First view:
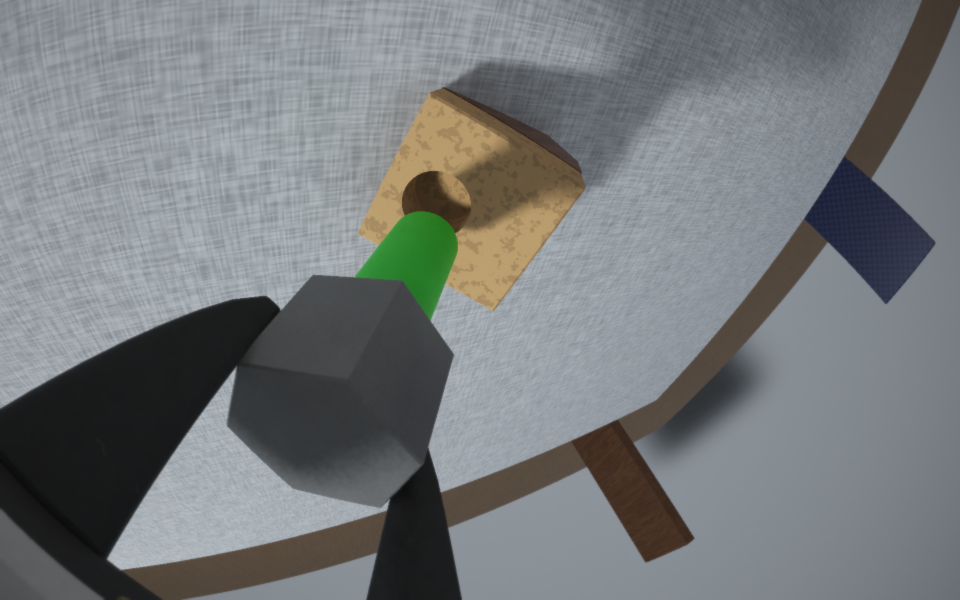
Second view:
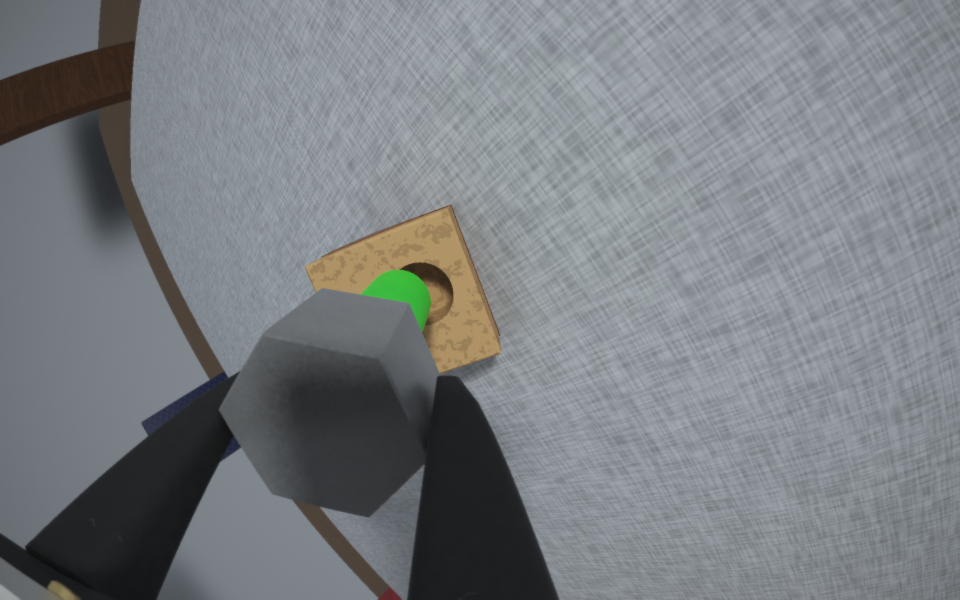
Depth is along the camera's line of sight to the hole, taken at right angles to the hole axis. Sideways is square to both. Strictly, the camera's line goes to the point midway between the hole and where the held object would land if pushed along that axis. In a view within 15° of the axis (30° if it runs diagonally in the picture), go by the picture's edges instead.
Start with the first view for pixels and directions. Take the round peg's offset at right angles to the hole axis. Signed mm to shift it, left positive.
4.0 mm

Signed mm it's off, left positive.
-4.0 mm

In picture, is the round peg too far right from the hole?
Yes

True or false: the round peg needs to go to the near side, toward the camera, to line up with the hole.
True

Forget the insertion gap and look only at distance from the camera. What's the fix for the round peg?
Move it toward the camera.
